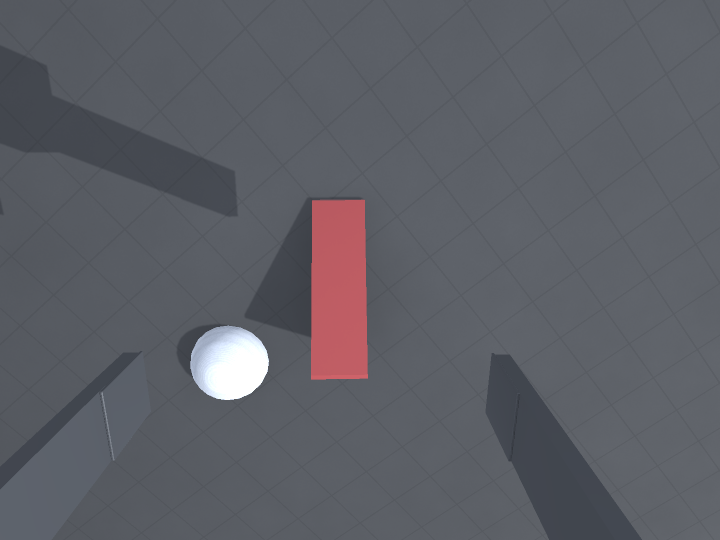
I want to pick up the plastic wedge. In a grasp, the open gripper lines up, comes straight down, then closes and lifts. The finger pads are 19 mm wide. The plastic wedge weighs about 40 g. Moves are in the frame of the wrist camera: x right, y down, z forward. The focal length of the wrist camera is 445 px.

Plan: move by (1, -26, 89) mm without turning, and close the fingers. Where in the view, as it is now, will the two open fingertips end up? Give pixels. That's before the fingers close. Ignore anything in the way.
(237, 282) and (438, 283)

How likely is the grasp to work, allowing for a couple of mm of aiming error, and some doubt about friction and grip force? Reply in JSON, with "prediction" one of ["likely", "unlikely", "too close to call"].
{"prediction": "likely"}

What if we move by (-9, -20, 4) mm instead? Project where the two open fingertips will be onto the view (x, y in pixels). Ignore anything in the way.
(124, 311) and (454, 313)

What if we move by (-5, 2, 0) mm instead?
(130, 390) and (471, 391)

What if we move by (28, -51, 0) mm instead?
(244, 204) and (585, 207)

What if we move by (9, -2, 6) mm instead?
(188, 371) and (513, 372)

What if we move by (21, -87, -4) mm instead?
(217, 70) and (567, 75)

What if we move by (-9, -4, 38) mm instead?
(172, 344) and (435, 346)

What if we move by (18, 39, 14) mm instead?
(223, 492) and (530, 492)

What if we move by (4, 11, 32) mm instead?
(200, 390) and (473, 391)
